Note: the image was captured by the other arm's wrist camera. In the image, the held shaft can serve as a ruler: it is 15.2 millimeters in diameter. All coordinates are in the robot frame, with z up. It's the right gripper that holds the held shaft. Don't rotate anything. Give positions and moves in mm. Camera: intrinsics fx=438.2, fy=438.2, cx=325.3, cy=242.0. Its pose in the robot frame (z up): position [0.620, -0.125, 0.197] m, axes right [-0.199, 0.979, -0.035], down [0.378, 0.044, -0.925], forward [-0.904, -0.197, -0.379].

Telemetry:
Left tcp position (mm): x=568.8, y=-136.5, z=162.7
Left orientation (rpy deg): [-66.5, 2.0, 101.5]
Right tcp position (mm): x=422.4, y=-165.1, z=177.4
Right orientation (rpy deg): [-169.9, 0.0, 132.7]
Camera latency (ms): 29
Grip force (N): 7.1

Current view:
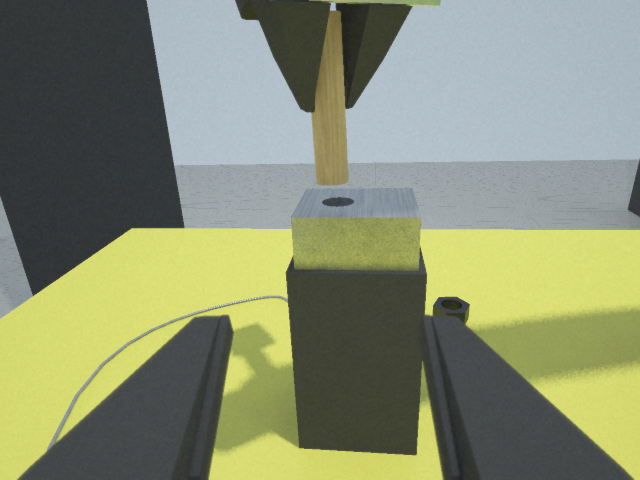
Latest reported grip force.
7.1 N
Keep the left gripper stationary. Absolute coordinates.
x=568.8, y=-136.5, z=162.7
